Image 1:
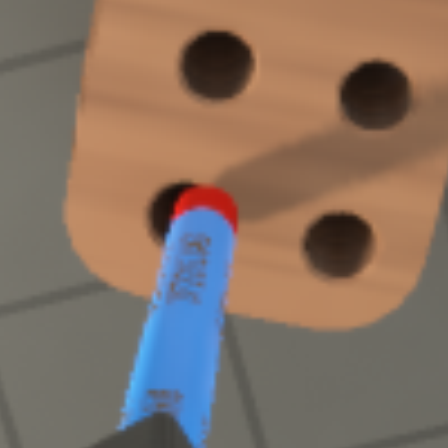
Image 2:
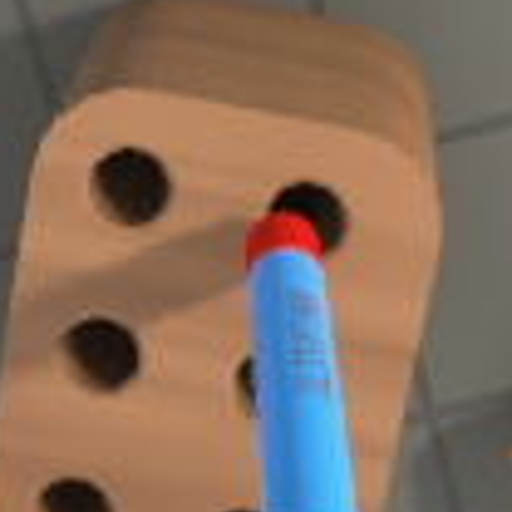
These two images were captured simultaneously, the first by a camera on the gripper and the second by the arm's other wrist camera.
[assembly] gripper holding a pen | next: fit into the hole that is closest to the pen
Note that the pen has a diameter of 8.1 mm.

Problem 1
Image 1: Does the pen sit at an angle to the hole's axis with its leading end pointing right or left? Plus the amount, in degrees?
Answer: Right, 4°
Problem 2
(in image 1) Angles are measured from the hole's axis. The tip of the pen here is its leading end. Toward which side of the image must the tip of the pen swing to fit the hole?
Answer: Left
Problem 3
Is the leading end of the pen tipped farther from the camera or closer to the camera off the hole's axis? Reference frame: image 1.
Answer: Farther
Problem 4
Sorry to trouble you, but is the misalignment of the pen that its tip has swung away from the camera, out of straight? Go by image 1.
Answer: Yes
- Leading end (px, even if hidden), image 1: [206, 214]
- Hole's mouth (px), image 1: [186, 217]
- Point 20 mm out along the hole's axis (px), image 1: [187, 273]
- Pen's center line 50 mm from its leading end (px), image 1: [182, 334]
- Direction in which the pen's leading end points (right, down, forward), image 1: [0.08, -0.26, 0.96]
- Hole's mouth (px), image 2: [304, 223]
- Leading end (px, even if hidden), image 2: [281, 243]
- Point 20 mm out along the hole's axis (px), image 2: [300, 272]
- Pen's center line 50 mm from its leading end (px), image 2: [300, 427]
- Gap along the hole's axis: 3.2 mm
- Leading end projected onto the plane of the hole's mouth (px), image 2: [282, 236]
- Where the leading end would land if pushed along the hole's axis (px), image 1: [206, 206]
